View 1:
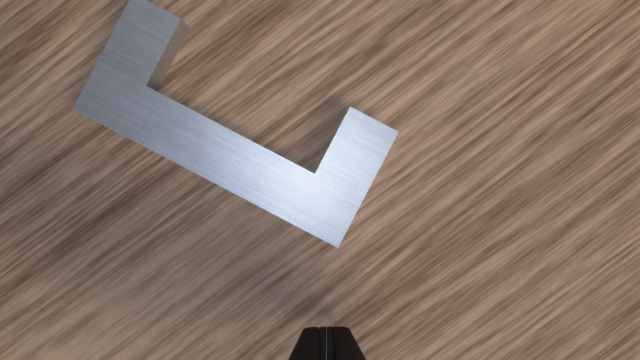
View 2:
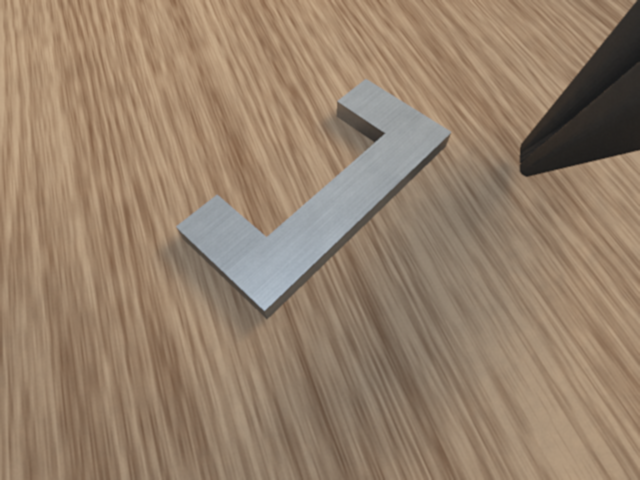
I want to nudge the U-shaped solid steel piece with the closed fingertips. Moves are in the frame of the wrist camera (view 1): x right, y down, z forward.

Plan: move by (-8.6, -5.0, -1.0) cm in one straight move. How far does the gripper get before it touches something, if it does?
All the way
